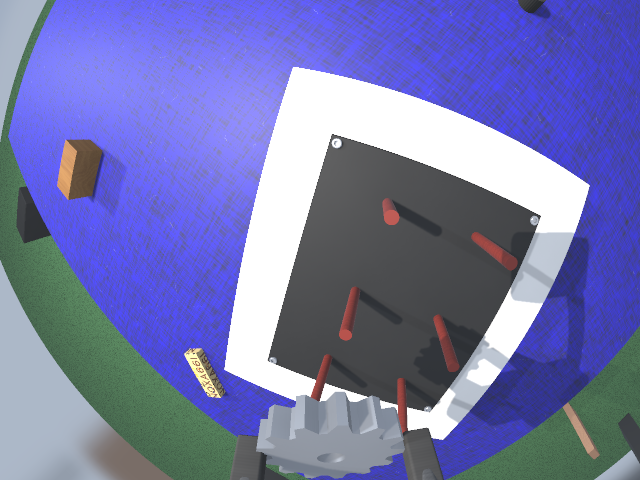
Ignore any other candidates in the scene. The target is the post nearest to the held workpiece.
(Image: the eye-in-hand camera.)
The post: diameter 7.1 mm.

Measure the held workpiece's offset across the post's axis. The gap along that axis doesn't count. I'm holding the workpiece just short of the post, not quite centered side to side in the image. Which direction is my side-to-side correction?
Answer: Leftward.
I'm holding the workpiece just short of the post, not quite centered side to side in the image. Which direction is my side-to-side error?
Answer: Rightward.
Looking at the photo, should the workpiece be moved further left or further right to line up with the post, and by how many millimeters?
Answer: Further left, 3 mm
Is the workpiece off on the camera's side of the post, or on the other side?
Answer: the other side
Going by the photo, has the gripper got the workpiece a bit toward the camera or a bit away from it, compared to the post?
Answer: A bit away from the camera, 1 mm.
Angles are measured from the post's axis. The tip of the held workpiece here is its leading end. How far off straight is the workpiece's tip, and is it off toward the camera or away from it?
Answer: 7°, toward the camera
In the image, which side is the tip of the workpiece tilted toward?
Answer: Left
